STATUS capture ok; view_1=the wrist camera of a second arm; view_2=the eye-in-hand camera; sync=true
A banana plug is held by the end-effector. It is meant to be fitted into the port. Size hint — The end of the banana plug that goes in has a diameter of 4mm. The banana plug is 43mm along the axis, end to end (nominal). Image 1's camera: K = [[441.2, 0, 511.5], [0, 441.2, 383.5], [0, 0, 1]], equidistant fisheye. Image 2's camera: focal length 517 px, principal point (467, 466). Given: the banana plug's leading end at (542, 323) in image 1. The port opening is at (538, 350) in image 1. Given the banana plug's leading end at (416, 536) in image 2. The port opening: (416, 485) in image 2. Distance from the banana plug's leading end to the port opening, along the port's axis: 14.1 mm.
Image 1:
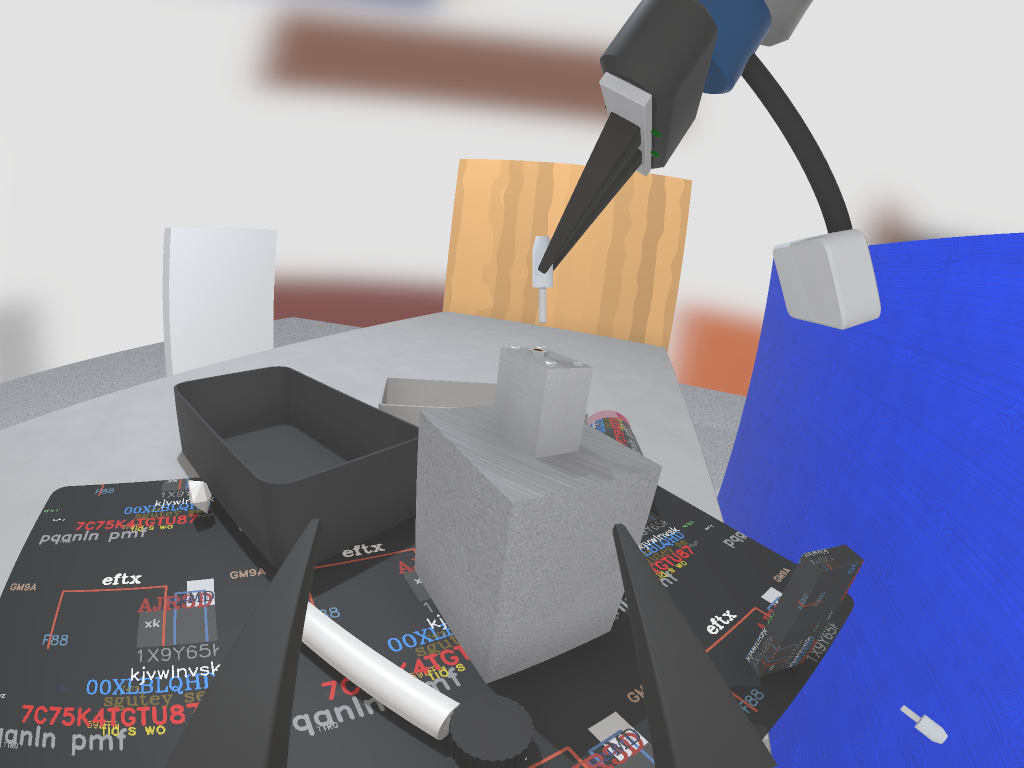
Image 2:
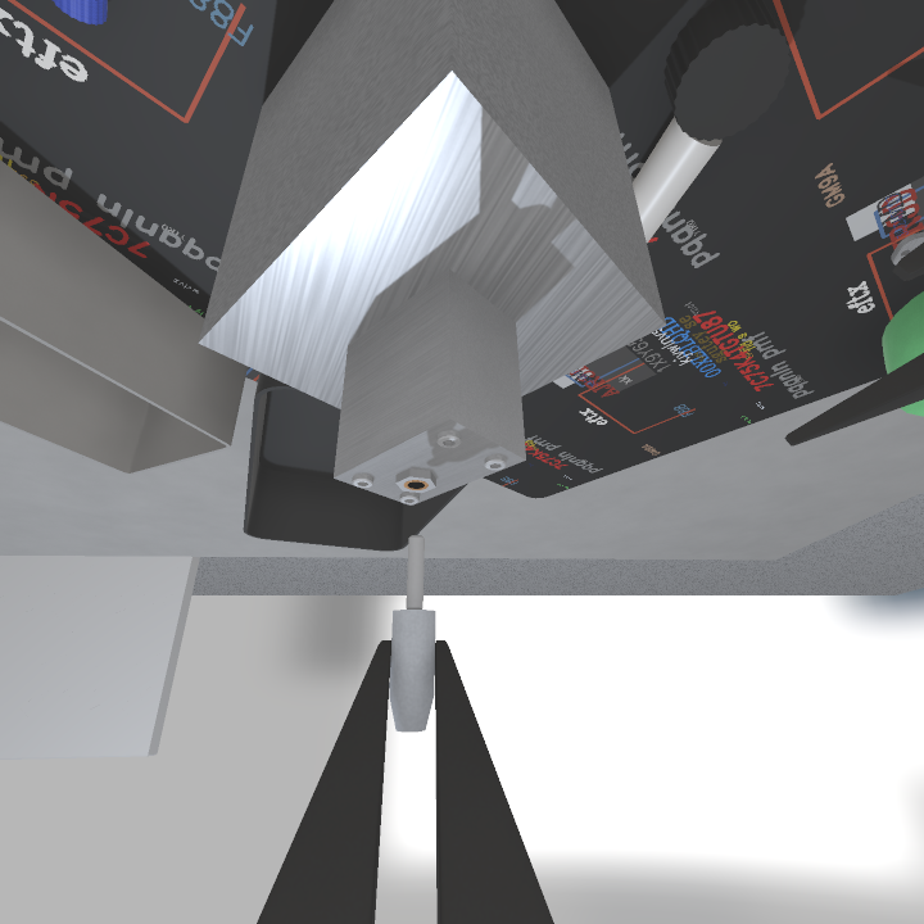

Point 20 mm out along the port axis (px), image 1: (543, 311)
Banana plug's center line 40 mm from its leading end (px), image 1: (542, 243)
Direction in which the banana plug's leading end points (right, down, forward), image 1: [0.01, 0.97, 0.23]
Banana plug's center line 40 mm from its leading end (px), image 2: (411, 712)
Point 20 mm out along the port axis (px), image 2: (414, 559)
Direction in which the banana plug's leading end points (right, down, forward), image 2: [0.00, -0.95, 0.33]
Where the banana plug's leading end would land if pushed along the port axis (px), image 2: (418, 484)
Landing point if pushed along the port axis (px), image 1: (538, 350)
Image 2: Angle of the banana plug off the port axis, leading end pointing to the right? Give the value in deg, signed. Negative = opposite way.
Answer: 0
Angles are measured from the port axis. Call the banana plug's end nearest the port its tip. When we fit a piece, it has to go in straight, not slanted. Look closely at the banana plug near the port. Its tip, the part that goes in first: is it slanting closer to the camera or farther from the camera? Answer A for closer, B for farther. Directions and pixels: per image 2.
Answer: A
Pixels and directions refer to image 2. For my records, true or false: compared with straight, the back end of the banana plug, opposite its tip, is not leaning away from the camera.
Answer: False
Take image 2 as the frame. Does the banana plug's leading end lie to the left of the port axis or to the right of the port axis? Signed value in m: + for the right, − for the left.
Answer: 0.001
